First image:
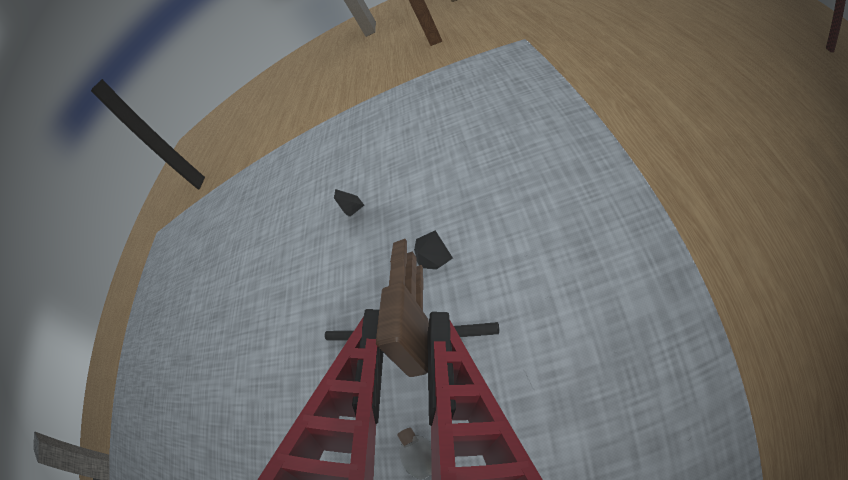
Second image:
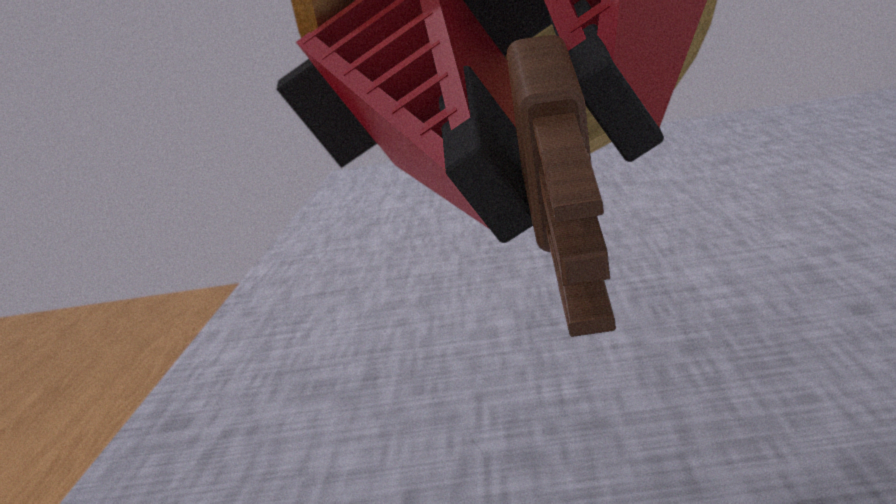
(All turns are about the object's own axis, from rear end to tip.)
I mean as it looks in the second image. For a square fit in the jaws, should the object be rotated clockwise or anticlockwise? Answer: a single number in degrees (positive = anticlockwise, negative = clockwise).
+27

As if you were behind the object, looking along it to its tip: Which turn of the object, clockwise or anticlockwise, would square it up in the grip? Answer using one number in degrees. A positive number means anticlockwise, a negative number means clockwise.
-27

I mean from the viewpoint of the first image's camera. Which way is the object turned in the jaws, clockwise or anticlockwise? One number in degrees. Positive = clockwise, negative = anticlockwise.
-27

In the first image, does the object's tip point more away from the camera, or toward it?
away
